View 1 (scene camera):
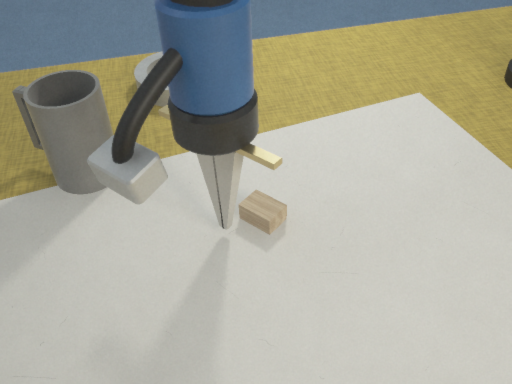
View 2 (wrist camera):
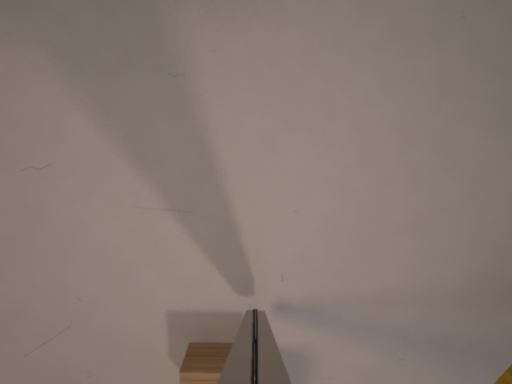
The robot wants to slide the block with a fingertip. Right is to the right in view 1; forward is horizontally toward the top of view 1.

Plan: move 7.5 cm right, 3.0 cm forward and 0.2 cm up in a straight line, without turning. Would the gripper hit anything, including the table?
Yes
